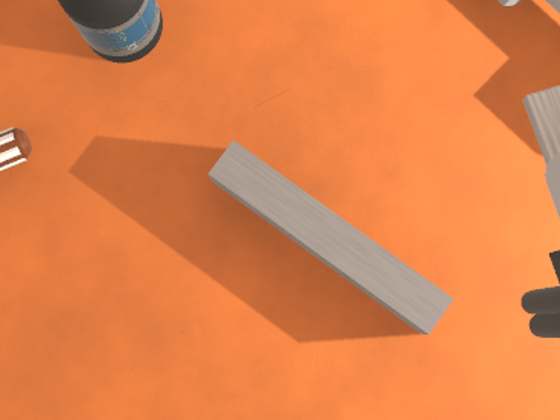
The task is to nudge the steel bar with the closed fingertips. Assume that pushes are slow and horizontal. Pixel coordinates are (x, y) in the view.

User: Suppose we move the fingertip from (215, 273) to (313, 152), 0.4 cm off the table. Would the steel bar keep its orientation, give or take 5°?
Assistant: No.
